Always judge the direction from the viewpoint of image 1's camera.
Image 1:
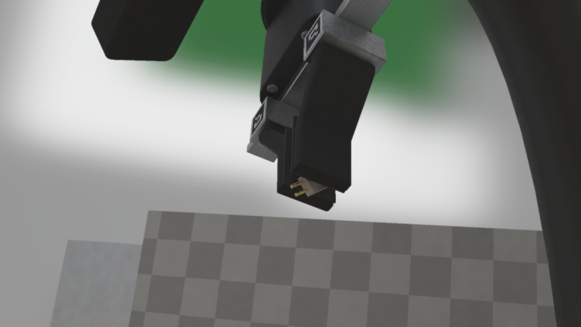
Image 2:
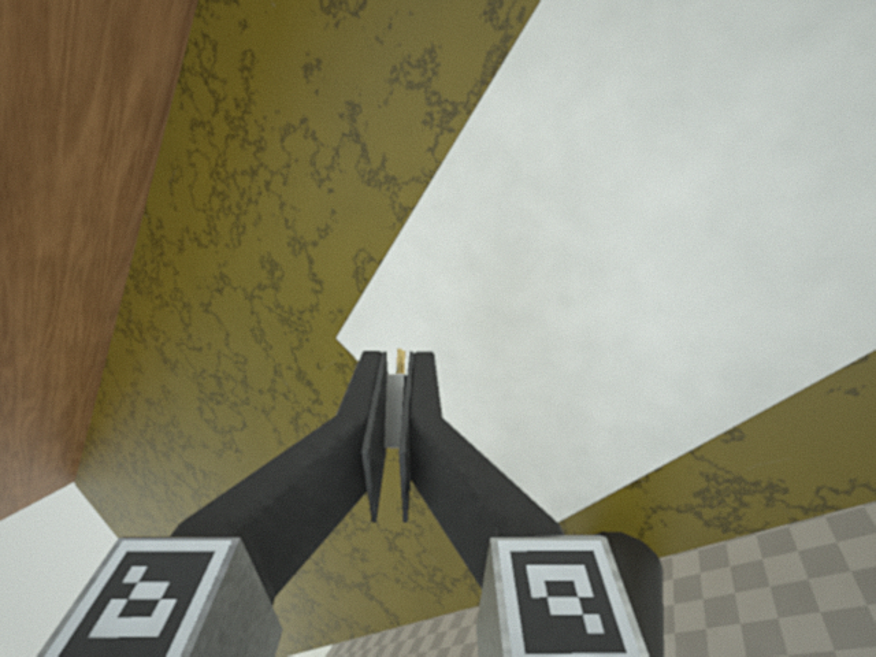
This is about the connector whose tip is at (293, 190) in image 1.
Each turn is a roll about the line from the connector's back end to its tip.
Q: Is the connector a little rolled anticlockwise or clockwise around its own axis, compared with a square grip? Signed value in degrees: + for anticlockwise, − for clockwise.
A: -12

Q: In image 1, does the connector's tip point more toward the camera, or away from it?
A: Toward

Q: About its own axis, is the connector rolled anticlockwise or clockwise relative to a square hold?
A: Clockwise
